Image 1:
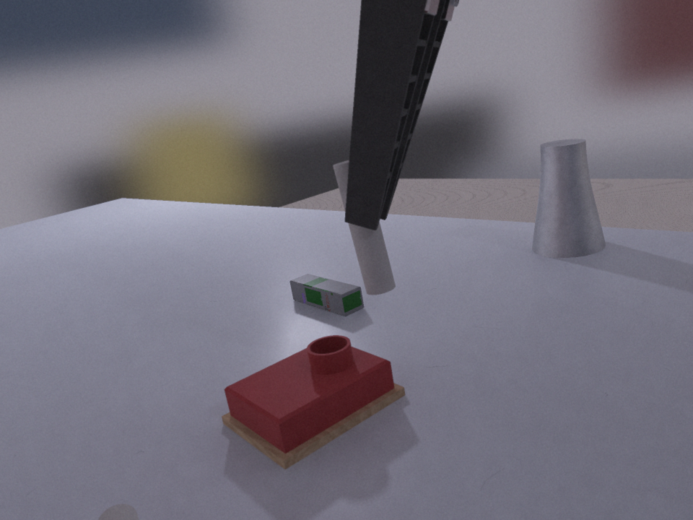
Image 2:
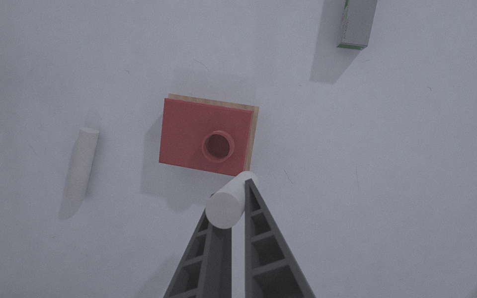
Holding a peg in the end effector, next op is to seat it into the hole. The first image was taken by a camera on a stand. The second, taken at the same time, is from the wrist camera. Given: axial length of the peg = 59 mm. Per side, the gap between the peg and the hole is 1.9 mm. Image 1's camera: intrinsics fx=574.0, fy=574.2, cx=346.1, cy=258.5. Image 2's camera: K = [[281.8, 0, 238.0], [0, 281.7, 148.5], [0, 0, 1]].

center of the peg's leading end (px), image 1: (381, 289)
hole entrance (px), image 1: (328, 344)
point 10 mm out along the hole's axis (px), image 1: (324, 325)
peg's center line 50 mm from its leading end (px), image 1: (353, 182)
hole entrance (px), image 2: (216, 147)
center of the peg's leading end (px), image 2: (247, 182)
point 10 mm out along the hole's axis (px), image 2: (212, 150)
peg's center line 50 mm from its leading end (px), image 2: (228, 204)
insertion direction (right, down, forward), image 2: [0.15, -0.16, 0.98]
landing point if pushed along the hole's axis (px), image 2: (251, 173)
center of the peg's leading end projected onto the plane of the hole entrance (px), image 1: (387, 331)

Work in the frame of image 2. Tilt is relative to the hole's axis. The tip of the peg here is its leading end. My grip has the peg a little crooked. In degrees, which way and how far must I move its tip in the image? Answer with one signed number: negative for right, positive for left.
1.6°

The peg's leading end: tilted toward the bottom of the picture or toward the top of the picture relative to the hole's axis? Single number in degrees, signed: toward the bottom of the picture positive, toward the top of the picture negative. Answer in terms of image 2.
6.0

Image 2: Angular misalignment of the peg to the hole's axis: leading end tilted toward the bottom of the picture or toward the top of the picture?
down

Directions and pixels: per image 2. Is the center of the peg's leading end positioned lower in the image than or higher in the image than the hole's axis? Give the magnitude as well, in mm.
lower, 16.7 mm

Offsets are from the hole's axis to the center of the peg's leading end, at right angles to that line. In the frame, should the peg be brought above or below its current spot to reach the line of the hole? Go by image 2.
Above

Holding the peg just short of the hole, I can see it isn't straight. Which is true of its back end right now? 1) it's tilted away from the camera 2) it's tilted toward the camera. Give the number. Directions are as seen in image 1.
1

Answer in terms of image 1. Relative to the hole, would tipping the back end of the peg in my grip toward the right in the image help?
Yes

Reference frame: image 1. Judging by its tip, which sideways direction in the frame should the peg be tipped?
Left
